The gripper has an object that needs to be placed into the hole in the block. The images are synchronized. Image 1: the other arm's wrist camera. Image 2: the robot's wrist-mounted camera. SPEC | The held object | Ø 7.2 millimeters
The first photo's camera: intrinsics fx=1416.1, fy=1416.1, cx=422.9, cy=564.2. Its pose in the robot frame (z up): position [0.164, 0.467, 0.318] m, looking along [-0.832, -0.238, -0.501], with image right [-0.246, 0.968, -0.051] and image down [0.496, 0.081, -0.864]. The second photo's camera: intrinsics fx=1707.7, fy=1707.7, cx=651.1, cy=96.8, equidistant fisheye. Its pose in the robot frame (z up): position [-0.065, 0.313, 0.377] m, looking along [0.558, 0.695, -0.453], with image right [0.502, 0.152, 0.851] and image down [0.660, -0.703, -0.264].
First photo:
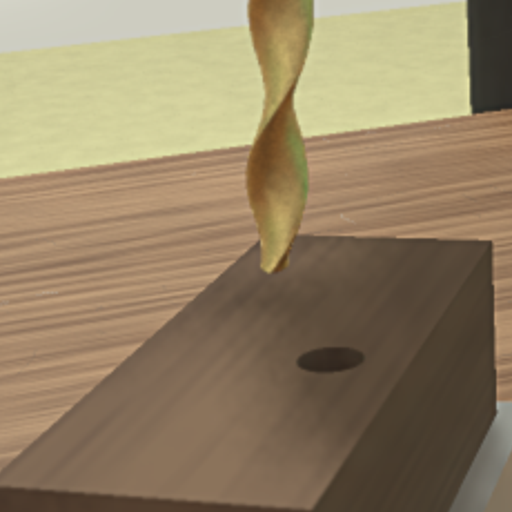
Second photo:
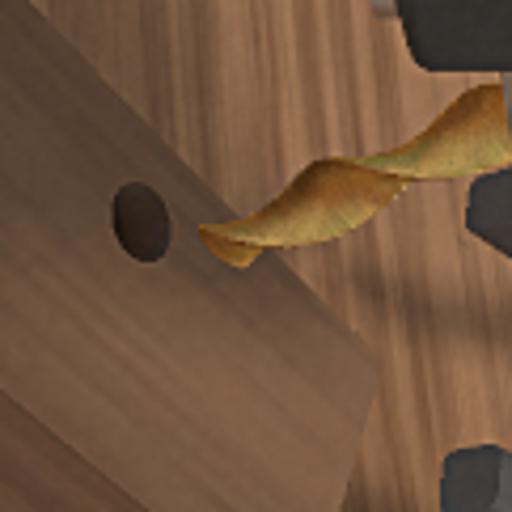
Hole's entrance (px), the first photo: x=330, y=359
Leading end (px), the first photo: x=275, y=263
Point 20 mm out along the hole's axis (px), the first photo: x=316, y=196
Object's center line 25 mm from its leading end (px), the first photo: x=280, y=39
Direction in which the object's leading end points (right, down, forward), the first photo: [-0.07, 0.87, 0.50]
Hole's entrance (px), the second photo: x=141, y=222
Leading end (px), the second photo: x=223, y=245
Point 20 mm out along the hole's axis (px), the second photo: x=284, y=175
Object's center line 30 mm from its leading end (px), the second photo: x=473, y=132
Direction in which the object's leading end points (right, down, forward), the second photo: [-0.84, 0.37, 0.39]
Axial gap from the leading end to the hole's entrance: 12.5 mm
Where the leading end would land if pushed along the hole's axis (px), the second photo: x=135, y=272
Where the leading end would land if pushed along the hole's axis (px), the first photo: x=285, y=362

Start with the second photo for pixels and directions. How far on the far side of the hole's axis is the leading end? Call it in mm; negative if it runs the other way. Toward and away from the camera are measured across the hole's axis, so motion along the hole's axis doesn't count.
-3.0

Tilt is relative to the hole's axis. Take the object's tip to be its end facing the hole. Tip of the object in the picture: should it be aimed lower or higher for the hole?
higher

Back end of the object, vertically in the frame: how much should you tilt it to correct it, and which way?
6°, down

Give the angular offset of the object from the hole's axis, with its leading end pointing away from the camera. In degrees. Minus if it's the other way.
-4

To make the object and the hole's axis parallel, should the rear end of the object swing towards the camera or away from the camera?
Towards
